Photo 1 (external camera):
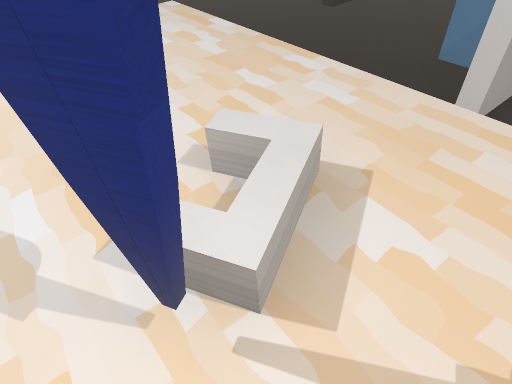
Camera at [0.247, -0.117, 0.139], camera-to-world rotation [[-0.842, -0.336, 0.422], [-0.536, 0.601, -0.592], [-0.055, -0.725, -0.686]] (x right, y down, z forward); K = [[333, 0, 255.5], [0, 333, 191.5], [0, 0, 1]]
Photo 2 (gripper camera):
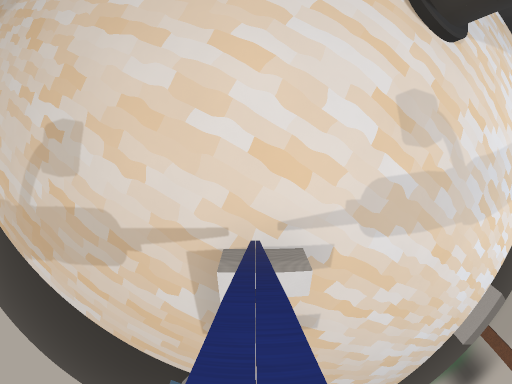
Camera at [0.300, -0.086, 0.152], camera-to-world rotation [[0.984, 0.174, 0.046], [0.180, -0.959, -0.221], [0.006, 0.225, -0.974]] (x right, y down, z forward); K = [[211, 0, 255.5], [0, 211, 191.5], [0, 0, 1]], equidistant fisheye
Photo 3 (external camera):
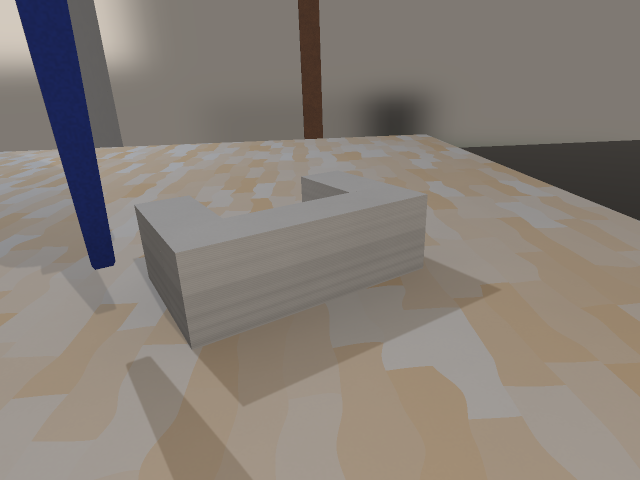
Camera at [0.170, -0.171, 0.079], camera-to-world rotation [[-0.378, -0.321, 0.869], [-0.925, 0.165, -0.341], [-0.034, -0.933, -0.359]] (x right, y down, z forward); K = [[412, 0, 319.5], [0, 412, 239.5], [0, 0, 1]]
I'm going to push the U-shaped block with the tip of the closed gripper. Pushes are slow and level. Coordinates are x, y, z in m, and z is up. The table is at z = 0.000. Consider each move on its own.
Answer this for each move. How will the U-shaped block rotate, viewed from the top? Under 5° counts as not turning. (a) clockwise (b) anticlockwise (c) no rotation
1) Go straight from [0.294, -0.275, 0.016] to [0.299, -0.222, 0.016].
c
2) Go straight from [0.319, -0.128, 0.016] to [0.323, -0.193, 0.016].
c
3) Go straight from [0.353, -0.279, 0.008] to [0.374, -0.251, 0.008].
b
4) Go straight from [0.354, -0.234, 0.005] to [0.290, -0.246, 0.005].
a
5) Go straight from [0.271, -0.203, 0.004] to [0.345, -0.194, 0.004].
a
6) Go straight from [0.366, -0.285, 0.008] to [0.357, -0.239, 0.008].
b
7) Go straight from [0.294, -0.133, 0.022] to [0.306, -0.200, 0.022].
b
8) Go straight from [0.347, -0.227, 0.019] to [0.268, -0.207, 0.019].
a
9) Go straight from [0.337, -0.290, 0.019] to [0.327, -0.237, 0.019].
c
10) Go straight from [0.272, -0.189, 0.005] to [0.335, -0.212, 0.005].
a
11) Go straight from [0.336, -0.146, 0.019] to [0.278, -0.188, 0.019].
b
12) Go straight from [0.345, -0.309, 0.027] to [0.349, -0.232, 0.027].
b
